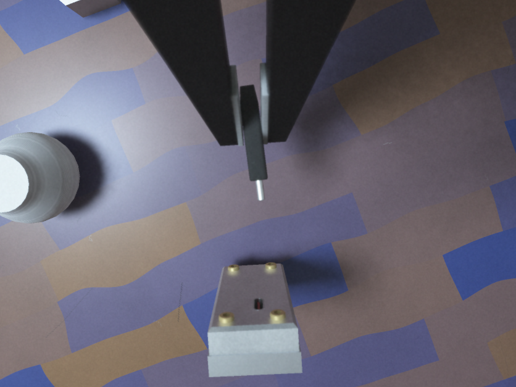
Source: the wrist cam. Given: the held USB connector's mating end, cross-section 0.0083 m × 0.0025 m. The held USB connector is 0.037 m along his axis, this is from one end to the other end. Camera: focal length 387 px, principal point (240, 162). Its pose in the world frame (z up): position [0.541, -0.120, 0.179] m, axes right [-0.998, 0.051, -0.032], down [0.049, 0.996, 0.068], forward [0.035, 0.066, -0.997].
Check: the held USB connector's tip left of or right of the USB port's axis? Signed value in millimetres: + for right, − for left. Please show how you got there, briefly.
Leading end at (261, 198), USB port at (258, 303)
Gap along the axis ≈ 35.5 mm
Pushed straight in, it lands at (267, 300)
Its miss has a component of 9.5 px right
Scale that way ≈ 2.94 px/mm
Offset = 9.5 / 2.94 = 3.2 mm
So: 3.2
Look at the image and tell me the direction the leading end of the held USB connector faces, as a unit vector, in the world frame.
[-0.08, 1.00, 0.00]
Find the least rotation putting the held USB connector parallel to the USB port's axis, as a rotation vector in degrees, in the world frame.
[0, 0, -4]
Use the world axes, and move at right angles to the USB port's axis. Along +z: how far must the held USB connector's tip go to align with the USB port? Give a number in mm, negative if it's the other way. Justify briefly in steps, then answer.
Move right ≈ -3.2 mm, along [-1.00, -0.02, 0.00]
Move farther from the camera ≈ -2.1 mm, along [0.00, 0.00, -1.00]
z: -3.2 × 0.0 + -2.1 × -1.0 = 2.1 mm
So: 2.1
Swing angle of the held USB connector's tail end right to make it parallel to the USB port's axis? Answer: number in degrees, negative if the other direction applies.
4
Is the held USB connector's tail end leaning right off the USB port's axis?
no
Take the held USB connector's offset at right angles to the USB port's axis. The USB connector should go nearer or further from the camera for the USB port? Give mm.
Nearer, 2.1 mm.
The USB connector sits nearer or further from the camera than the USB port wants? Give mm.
Further, 2.1 mm.
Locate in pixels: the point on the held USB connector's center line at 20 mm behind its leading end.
(253, 139)
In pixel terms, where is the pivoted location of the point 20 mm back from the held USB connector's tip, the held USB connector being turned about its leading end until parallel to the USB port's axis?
(257, 139)
